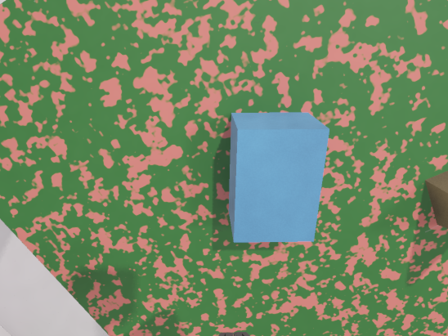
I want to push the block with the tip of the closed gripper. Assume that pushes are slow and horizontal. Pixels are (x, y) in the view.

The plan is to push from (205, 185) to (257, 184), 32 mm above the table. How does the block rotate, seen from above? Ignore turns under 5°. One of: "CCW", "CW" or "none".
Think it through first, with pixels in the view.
In the view, it goes mostly right.
The center of mass is at (271, 175). Projected to the push's height, it's at (276, 184).
The push's line passes through the center of mass.
Pushing right, through the center of mass, slides it with almost no turn.
Answer: none
